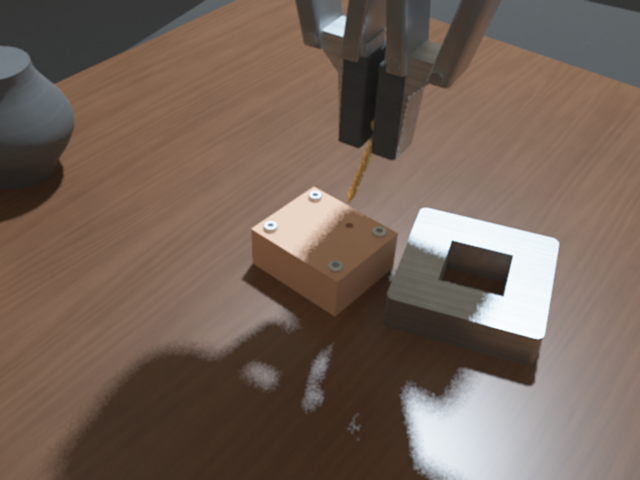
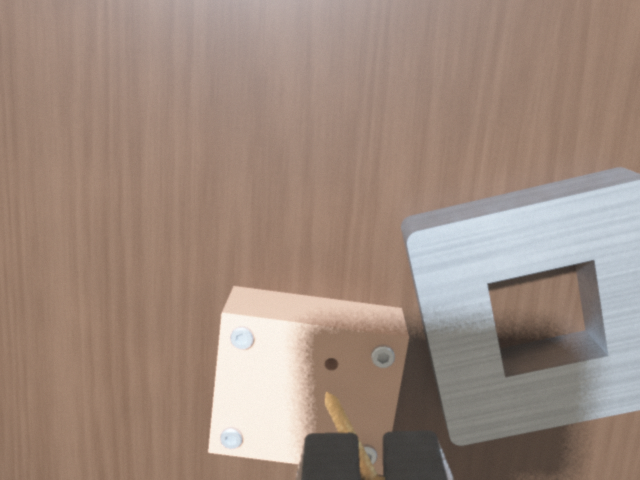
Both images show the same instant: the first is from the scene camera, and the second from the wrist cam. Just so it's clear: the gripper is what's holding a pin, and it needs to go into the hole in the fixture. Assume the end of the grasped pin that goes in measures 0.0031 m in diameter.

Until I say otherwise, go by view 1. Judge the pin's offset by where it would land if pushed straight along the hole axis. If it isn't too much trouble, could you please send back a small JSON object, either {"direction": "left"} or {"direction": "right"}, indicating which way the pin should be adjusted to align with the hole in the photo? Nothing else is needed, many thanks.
{"direction": "right"}
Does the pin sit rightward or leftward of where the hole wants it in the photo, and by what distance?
Leftward, 1.3 mm
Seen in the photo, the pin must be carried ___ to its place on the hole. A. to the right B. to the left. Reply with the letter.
A
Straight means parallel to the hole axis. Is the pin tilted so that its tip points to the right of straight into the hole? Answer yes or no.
no
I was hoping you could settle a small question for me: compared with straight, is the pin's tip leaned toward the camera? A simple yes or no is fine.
No
